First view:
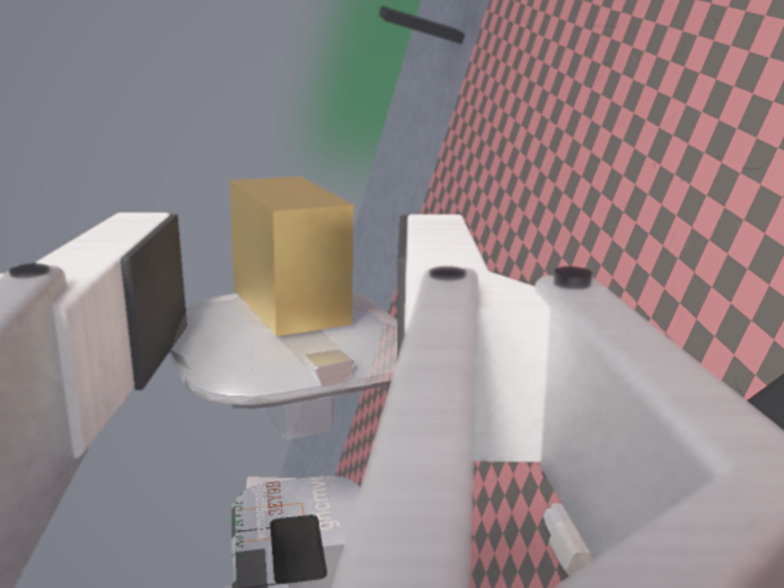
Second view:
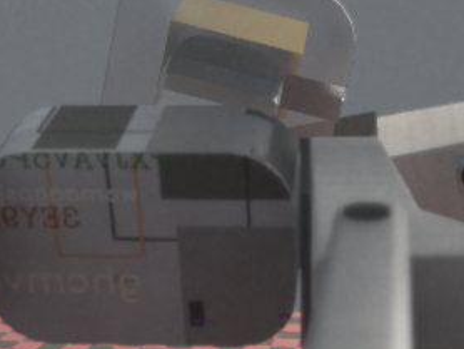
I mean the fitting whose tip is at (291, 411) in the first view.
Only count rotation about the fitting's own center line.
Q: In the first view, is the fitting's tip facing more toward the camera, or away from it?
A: Away
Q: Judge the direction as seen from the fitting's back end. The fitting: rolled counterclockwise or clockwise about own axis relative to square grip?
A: Counterclockwise
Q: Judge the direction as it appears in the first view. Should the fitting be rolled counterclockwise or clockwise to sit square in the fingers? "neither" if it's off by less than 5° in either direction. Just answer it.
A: Clockwise
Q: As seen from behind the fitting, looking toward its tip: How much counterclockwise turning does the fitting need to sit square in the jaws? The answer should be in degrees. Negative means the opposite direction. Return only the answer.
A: -27
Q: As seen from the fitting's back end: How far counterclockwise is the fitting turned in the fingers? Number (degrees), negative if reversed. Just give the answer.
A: +27
